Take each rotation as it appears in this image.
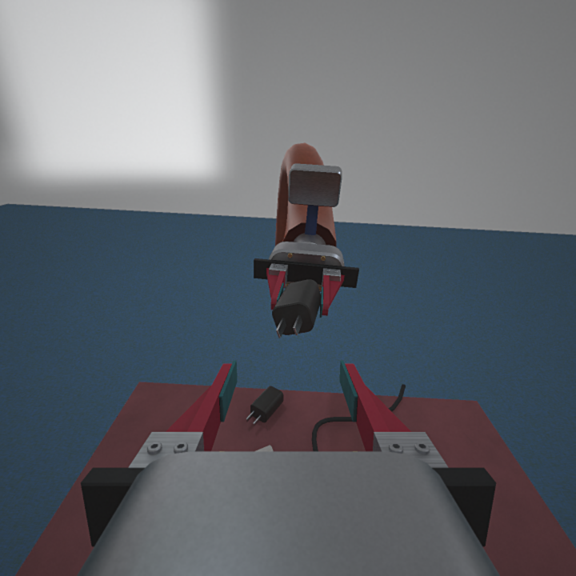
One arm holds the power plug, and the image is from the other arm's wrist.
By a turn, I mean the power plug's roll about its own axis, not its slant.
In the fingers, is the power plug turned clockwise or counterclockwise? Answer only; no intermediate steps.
counterclockwise

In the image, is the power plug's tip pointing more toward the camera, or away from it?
toward
